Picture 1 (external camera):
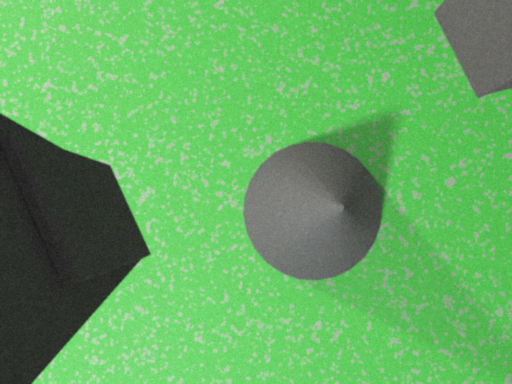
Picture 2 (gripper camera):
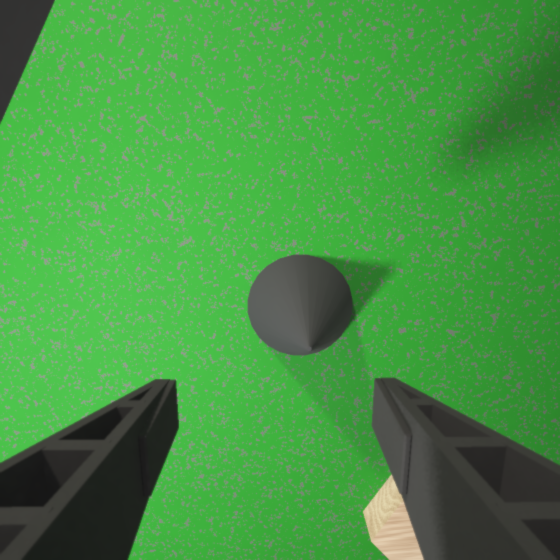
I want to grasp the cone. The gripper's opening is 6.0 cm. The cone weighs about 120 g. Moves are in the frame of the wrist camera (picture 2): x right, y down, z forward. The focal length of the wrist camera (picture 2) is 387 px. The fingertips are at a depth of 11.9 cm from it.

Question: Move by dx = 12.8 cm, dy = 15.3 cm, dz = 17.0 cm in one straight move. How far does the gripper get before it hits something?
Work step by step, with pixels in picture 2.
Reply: Path of the gripper's tip: [275, 402] to [448, 534]
Height above the table: 17.3 cm to 4.2 cm
Nothing is in the way.
Answer: All the way
